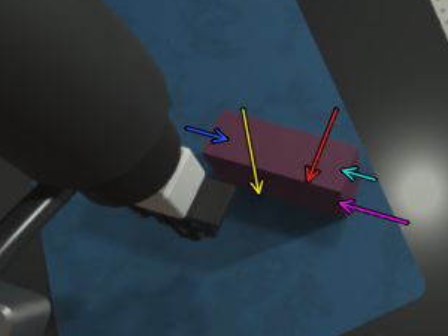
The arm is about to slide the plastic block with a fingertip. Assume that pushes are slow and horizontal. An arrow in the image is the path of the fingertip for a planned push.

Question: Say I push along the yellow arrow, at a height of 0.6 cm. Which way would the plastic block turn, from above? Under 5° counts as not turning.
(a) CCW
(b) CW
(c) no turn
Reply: a
